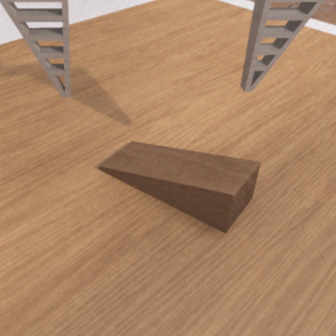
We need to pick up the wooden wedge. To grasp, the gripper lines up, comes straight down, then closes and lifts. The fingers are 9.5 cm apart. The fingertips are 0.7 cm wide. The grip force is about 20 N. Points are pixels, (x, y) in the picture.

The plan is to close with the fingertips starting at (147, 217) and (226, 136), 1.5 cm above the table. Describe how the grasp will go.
It's held firmly, and lifts cleanly.
